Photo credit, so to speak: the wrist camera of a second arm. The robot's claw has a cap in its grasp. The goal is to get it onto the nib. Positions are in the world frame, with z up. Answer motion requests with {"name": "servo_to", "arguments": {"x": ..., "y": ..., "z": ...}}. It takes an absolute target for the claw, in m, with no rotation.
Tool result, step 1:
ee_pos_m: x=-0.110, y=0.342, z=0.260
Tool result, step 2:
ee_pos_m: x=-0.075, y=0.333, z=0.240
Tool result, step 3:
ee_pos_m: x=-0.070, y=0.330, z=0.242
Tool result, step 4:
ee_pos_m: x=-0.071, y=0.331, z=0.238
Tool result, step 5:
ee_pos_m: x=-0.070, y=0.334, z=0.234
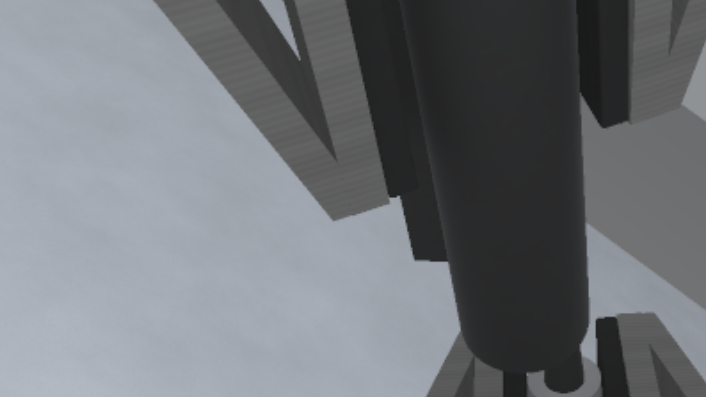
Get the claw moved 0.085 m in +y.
{"name": "servo_to", "arguments": {"x": -0.070, "y": 0.419, "z": 0.234}}
